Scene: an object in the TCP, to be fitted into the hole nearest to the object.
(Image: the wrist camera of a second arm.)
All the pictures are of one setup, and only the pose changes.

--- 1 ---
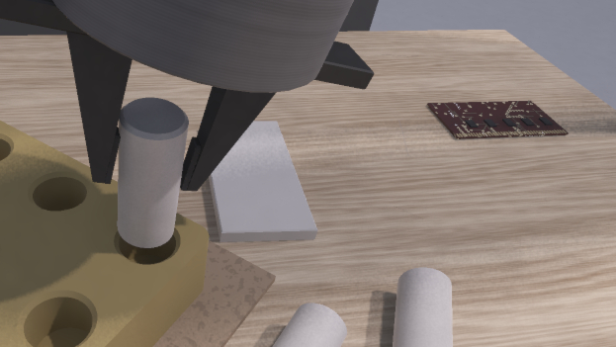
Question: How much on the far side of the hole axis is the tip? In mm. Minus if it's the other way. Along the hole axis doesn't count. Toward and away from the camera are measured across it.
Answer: 3.0
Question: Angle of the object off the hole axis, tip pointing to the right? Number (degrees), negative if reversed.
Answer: -4
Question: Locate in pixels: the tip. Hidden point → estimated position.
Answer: (145, 229)
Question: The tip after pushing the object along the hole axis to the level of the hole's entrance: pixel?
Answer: (145, 234)

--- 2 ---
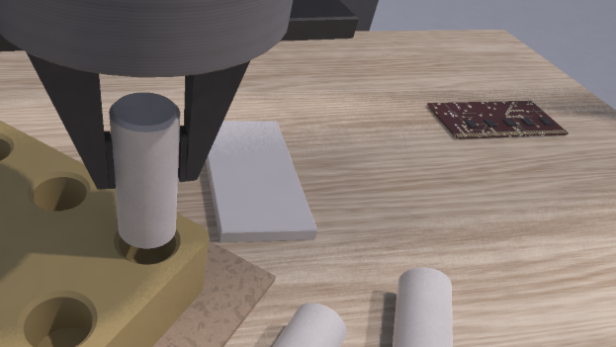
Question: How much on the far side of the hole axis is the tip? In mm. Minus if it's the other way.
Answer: 0.0
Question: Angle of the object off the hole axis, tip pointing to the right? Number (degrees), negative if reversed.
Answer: 0
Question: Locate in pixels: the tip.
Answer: (147, 230)
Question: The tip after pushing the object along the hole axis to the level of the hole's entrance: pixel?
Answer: (147, 239)
